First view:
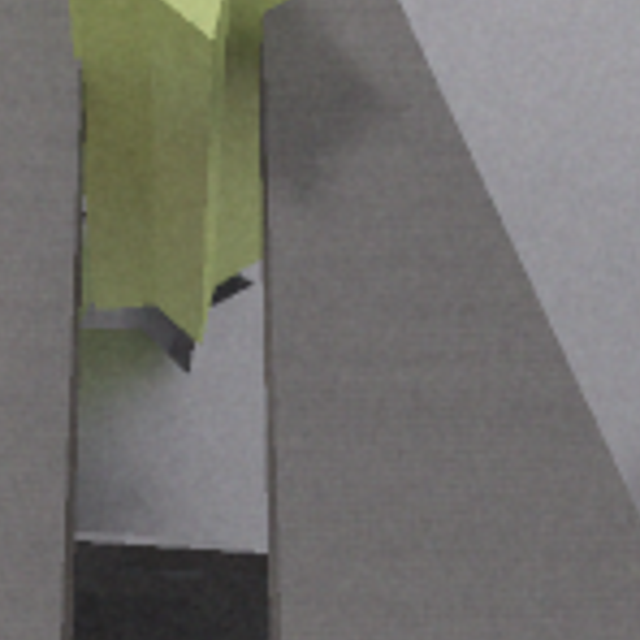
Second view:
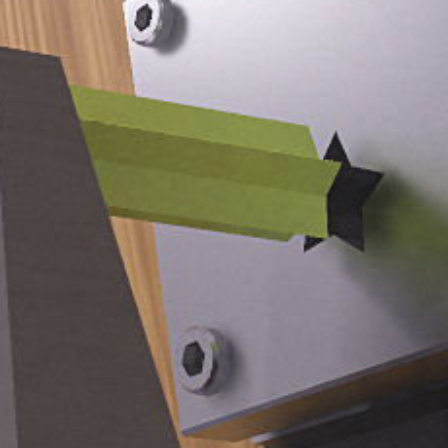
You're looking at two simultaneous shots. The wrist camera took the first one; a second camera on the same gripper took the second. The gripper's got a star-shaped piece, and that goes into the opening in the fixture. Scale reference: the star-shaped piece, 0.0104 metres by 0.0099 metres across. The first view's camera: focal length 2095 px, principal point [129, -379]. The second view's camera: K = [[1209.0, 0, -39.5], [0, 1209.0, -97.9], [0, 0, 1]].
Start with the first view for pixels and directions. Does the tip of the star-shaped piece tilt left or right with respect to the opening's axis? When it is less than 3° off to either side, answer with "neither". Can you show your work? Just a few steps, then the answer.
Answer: Tip at [171, 256]
30 mm back along its center line: [172, 23]
If it were straight, that would be at [325, 67]
The difference has a component of 147.4 px left
At about 20.72 px/mm, that's 147.4 / 20.72 = 7.1 mm
Its back end leans asin(7.1 / 30) = 14° that way, so its tip points right
So: Right

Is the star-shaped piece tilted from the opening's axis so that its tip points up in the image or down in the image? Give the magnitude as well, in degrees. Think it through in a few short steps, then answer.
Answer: Tip at [171, 256]
30 mm back along its center line: [172, 23]
If it were straight, that would be at [325, 67]
The difference has a component of 38.5 px up in the image
At about 20.24 px/mm, that's 38.5 / 20.24 = 1.9 mm
Its back end leans asin(1.9 / 30) = 4° that way, so its tip points down in the image
So: 4° down
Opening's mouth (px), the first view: [159, 275]
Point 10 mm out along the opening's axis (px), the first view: [201, 224]
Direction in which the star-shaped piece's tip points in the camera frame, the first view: [0.02, 0.60, 0.80]
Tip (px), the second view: [307, 188]
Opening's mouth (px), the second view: [334, 197]
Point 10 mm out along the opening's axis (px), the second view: [250, 176]
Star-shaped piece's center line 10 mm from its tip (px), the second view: [203, 171]
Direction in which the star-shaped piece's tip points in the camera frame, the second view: [0.95, 0.20, 0.24]
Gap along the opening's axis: 3.2 mm
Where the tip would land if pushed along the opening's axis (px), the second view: [333, 194]
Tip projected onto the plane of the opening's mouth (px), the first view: [159, 272]

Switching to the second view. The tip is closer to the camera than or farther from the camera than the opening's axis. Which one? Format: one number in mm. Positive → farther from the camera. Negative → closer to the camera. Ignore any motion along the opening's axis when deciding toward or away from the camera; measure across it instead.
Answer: 0.1

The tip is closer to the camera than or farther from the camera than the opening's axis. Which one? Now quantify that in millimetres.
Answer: 0.1 mm farther
